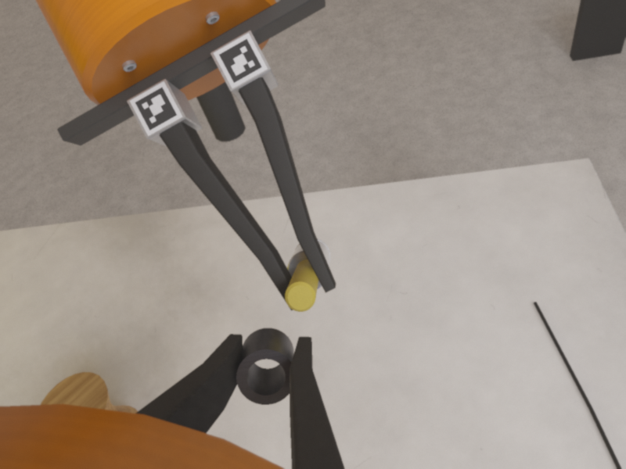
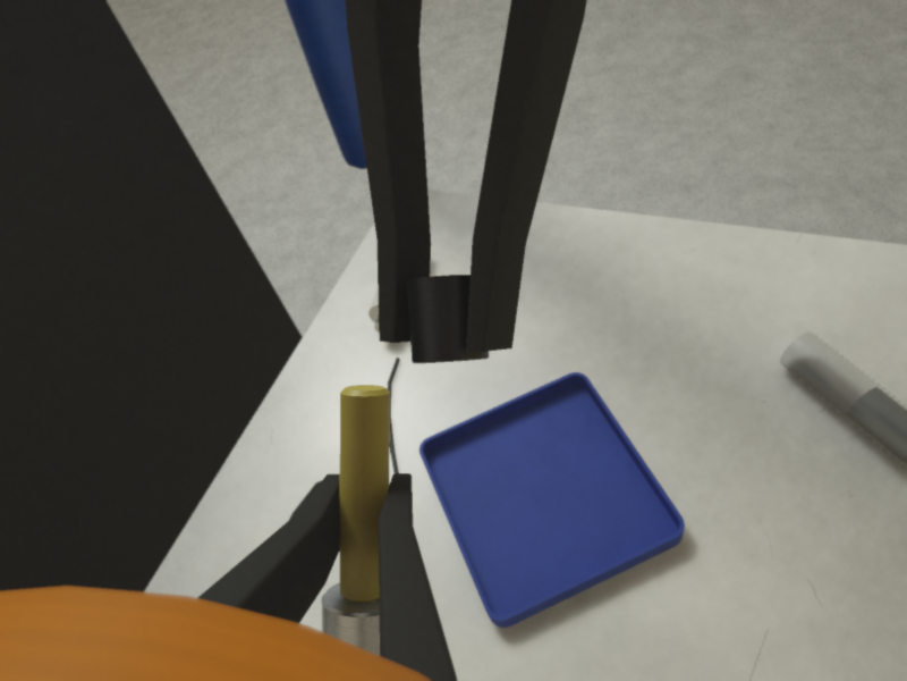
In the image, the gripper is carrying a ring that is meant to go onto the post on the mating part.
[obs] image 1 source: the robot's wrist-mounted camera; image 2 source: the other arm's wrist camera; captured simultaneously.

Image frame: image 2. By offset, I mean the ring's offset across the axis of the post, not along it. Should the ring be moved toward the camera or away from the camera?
toward the camera
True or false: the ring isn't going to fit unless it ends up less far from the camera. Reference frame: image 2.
True
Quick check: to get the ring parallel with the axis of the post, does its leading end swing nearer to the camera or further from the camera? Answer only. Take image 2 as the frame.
further
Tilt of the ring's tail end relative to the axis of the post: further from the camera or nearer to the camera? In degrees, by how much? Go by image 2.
further, 5°
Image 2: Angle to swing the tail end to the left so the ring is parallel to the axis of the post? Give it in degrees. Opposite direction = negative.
-4
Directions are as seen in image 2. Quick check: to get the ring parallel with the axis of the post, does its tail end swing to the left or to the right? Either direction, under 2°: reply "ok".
right
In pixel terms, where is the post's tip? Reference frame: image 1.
[300, 297]
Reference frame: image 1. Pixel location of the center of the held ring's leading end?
[267, 352]
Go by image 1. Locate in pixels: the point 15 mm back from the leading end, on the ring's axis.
[266, 372]
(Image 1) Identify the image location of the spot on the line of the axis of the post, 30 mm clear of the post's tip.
[292, 325]
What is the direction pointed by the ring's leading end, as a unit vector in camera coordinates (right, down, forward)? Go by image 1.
[-0.07, -0.16, 0.99]
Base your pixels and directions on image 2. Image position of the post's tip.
[365, 387]
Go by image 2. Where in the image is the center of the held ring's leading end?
[450, 361]
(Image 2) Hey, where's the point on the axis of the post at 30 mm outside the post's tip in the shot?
[365, 243]
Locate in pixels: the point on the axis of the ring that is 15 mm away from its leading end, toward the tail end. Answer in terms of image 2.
[446, 294]
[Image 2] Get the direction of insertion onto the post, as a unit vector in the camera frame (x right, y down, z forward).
[-0.01, 1.00, 0.08]
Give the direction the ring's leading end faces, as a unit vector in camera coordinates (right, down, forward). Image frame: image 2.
[0.07, 1.00, -0.01]
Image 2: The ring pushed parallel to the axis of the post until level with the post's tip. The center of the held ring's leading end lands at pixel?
[450, 382]
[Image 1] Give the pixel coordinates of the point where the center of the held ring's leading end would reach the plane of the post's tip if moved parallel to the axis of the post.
[269, 347]
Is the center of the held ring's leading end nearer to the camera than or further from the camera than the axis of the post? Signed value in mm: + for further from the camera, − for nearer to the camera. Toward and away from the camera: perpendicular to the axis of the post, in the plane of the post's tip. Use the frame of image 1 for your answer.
19.9
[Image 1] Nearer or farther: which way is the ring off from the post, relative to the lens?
Farther
